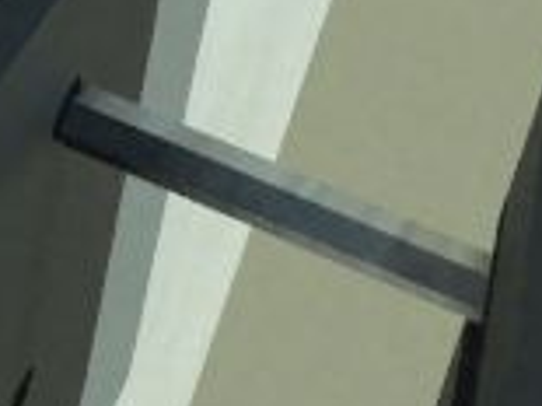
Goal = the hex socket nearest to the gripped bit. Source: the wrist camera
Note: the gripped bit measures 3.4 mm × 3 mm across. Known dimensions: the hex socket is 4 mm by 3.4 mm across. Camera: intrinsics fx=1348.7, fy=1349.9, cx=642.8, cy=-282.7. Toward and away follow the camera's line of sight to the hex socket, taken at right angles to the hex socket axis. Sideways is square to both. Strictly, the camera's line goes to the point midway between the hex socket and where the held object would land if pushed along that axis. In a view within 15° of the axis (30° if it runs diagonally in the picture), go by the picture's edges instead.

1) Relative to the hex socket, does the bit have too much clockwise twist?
Yes.
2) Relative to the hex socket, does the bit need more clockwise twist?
No.
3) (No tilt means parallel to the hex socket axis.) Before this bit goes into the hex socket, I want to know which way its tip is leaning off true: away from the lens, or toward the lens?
Away from the lens
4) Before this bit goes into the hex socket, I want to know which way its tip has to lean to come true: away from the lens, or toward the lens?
Toward the lens
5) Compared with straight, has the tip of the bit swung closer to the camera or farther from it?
farther
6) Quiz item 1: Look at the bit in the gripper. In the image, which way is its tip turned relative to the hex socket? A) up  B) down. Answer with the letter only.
A
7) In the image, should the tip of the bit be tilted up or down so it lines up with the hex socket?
down
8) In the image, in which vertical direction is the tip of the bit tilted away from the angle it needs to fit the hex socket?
Up
